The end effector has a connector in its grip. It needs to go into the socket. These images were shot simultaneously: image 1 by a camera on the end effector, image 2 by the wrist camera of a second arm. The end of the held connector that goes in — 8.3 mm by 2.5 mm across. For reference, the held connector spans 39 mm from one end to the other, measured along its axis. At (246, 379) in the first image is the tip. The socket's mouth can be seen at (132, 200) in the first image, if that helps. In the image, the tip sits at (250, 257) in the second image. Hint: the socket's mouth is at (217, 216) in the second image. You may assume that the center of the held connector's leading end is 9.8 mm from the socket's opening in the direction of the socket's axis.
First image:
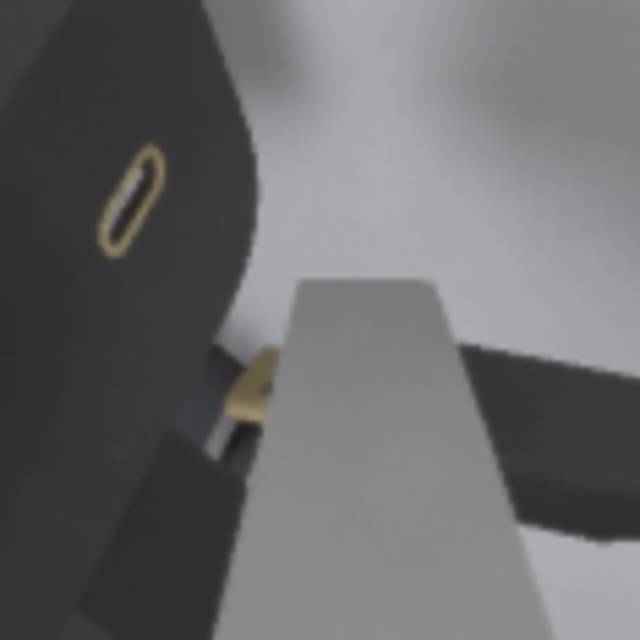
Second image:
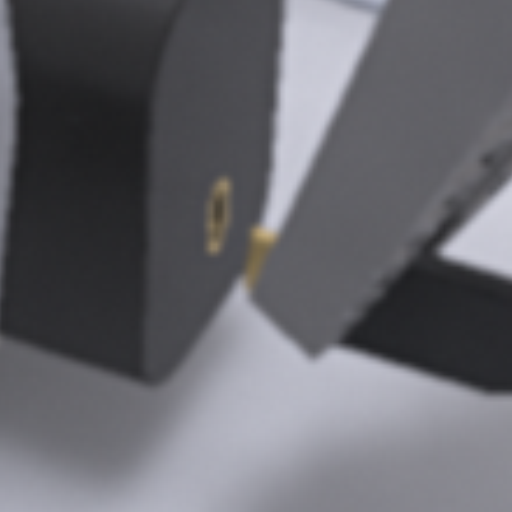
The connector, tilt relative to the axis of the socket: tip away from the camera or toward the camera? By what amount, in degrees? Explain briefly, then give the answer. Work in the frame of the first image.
Tip at (246, 379)
30 mm back along its center line: (587, 451)
If it were straight, that would be at (587, 451)
The difference has a component of 0.0 px away from the camera
At about 3.3 px/mm, that's 0.0 / 3.3 = 0.0 mm
Its back end leans asin(0.0 / 30) = 0° that way
So: 0 deg
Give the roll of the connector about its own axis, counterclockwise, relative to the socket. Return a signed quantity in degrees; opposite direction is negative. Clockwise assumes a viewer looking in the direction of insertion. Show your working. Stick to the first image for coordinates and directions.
Across its tip, its midline runs from (244, 368) to (248, 391)
Matched to the socket, that would run from (242, 370) to (250, 388)
So it's rolled about 16° clockwise
So: -16
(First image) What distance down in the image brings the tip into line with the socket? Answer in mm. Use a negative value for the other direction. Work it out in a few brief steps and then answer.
Tip at (246, 379), socket at (132, 200)
Gap along the axis ≈ 9.8 mm
Pushed straight in, it lands at (146, 358)
Its miss has a component of 152.9 px down in the image
Scale that way ≈ 11.87 px/mm
Offset = 152.9 / 11.87 = 12.9 mm
So: -12.9
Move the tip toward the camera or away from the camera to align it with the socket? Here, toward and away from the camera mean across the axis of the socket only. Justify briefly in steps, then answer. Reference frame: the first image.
The first image: tip at (246, 379), socket at (132, 200)
The second image: tip at (250, 257), socket at (217, 216)
Let g be the gap along the axis, d the offset away from the first image's camera, and s the offset downward in the first image
s ≈ 12.9 mm
In the first image it looks 11.8 mm out along the axis: 0.86 g + 0.51 d - 0.03 s = 11.8
In the second image it looks 3.6 mm across the axis (down is positive): 0.96 d - 0.26 s = 3.6
Solving: g = 9.9 mm, d = 7.2 mm
So: toward
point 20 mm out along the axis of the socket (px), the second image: (363, 261)
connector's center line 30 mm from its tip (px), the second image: (483, 330)
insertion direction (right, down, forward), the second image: [-0.92, -0.27, 0.27]
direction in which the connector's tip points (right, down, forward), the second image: [-0.92, -0.27, 0.27]
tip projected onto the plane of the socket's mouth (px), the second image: (176, 234)
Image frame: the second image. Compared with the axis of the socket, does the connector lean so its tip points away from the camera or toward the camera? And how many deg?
0 deg
